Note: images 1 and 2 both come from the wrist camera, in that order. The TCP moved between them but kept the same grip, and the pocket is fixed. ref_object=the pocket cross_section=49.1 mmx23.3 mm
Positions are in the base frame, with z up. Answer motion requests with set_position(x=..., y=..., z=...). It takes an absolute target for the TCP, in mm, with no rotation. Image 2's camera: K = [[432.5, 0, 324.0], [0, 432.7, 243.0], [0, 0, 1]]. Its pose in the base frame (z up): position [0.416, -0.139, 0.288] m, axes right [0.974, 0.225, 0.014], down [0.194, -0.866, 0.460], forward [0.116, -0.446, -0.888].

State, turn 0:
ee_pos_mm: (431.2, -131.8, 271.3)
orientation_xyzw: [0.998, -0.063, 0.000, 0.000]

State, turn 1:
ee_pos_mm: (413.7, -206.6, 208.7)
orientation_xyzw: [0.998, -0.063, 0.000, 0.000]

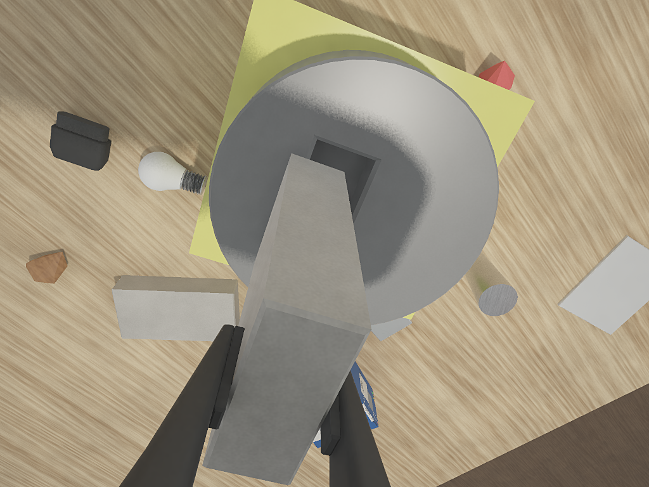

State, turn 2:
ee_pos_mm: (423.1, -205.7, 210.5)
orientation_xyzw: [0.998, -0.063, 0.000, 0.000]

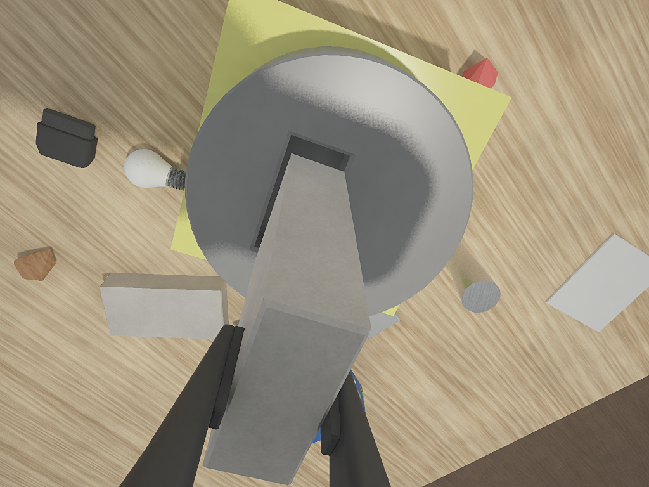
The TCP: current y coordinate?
-205.7
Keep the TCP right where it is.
set_position(x=423.1, y=-205.7, z=210.5)
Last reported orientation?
[0.998, -0.063, 0.000, 0.000]
